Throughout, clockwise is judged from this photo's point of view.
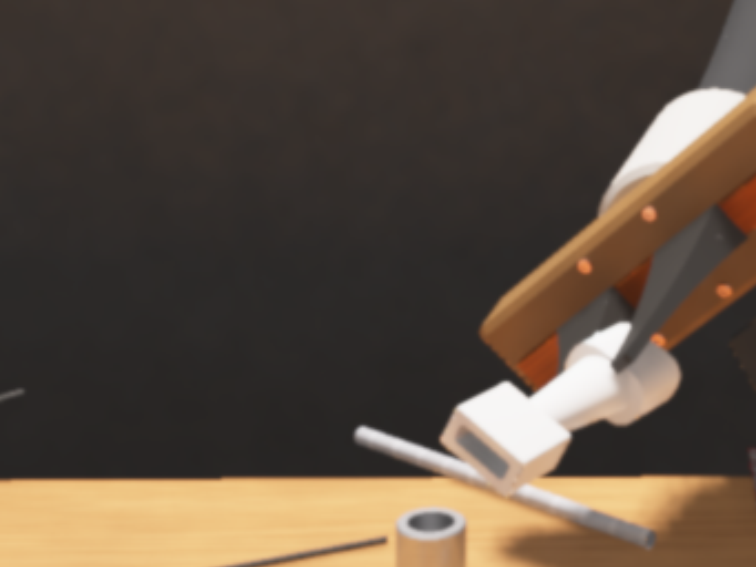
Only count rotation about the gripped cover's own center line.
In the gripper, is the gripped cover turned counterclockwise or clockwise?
counterclockwise

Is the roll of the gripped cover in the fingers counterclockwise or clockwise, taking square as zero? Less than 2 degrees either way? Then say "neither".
counterclockwise
